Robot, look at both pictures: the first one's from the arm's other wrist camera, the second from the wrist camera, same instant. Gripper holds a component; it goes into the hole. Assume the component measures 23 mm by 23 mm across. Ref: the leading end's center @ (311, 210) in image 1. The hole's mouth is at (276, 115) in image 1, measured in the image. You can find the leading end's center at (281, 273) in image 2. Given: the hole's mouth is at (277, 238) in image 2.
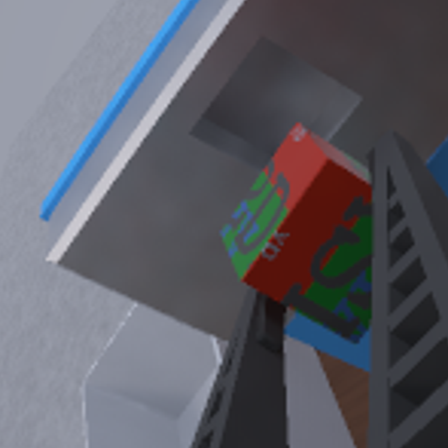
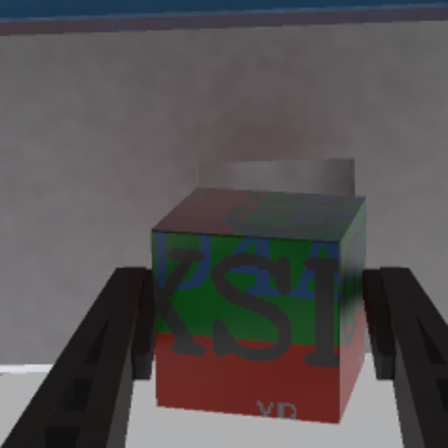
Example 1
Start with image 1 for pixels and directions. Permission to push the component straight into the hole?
No. Swing the component's tail end 8° left and 12° away from the camera, pivoting on its leading end. Shift the component 1.5 mm left and 1.8 mm toward the camera. Then guide it straight in.
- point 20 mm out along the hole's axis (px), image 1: (290, 169)
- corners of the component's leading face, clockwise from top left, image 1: (296, 121), (399, 189), (324, 293), (219, 232)
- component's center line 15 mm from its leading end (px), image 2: (254, 312)
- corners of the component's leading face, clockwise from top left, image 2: (197, 186), (366, 196), (364, 360), (200, 346)
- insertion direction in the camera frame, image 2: [0.00, -0.17, 0.99]
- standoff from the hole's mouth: 31.5 mm
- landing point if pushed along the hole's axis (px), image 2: (276, 224)
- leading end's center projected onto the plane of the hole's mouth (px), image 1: (285, 121)
